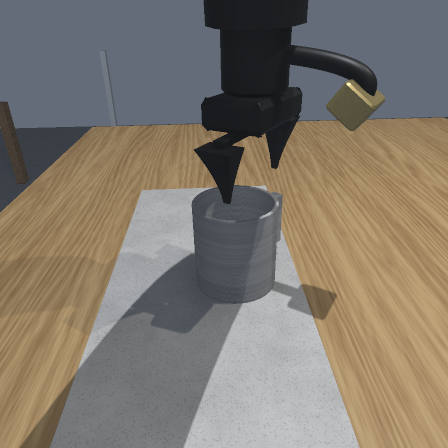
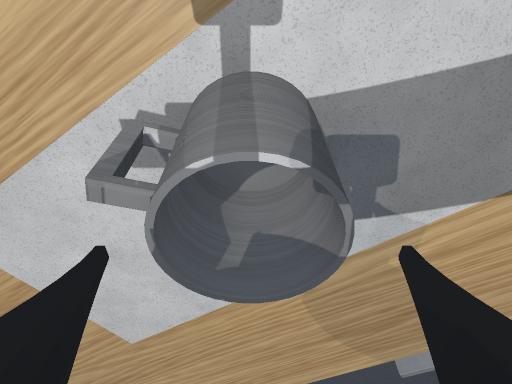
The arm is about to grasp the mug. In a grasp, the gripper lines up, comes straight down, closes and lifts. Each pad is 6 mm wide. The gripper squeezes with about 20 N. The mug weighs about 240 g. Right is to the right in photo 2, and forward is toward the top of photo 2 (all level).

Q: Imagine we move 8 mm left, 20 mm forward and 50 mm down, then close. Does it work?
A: No.

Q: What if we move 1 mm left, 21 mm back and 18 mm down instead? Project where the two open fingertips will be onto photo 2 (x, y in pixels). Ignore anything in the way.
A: (136, 254) and (366, 253)

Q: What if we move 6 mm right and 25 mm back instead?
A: (143, 298) and (398, 298)

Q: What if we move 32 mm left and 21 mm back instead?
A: (32, 293) and (292, 292)
